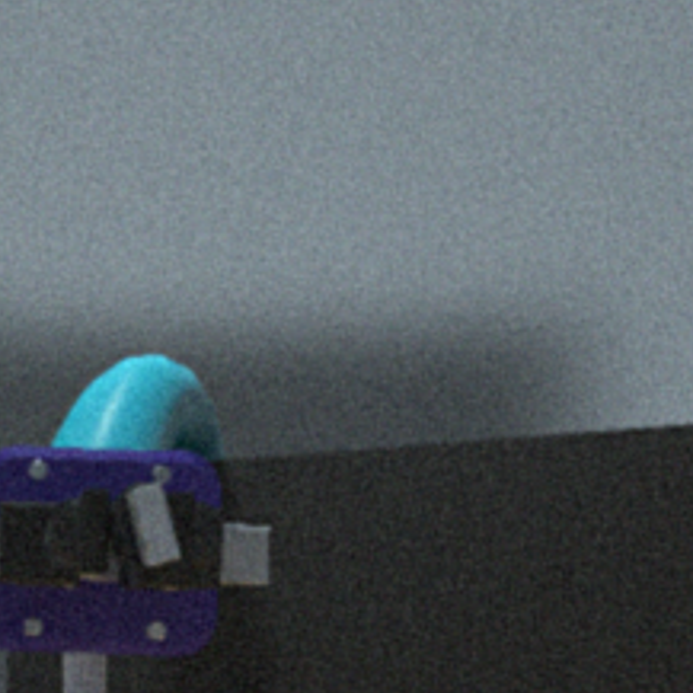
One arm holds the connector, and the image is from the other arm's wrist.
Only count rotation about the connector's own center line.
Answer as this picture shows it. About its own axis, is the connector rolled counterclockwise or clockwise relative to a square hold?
Counterclockwise
